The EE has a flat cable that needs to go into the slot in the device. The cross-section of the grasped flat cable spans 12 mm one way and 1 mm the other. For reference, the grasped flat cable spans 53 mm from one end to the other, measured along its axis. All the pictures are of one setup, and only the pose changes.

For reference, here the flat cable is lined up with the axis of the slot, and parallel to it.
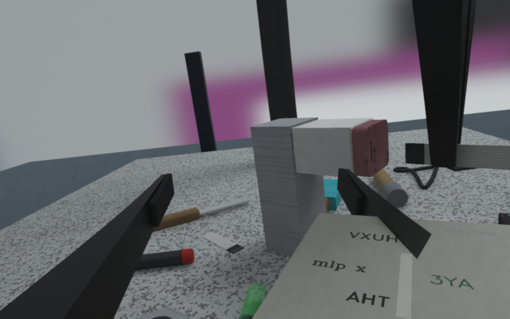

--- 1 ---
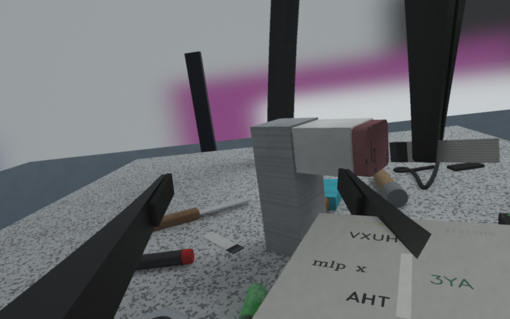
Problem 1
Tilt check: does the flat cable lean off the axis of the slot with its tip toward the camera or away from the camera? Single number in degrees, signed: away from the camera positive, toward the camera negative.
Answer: +4

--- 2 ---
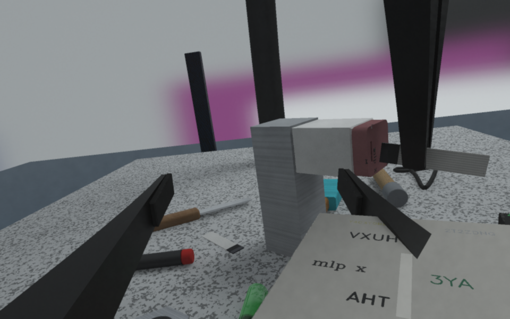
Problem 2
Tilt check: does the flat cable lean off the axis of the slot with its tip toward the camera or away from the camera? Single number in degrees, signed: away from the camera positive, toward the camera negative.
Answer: -15

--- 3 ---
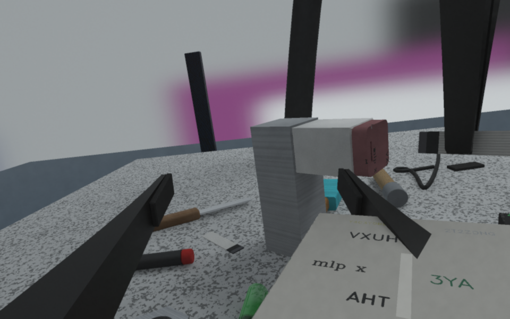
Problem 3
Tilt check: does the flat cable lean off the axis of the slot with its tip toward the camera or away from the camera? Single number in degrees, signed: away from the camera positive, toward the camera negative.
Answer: +3

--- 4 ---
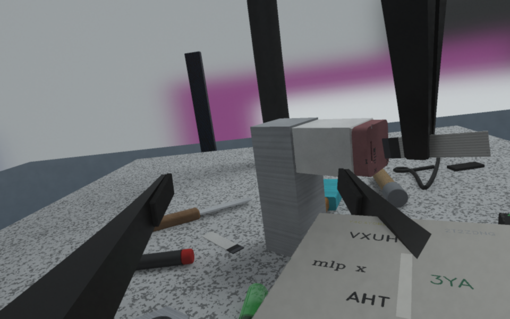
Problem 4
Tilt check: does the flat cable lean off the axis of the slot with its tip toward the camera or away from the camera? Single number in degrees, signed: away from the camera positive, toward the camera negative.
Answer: +12
